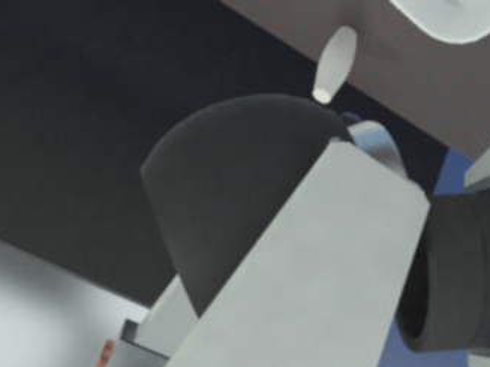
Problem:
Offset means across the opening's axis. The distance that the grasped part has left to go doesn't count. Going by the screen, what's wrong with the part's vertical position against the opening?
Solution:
It's high
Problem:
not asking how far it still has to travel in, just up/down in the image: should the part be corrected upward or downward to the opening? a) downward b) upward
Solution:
a
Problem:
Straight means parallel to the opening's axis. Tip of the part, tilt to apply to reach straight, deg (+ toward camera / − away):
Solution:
4°
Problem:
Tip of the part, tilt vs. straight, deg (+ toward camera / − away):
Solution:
-4°
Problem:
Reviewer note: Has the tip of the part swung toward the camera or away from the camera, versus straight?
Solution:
The tip has swung 4° away from the camera.
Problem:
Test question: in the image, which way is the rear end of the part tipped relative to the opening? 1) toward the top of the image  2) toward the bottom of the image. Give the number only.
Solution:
2
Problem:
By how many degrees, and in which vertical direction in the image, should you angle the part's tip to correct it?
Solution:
15° down
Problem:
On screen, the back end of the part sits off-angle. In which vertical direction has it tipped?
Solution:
Down
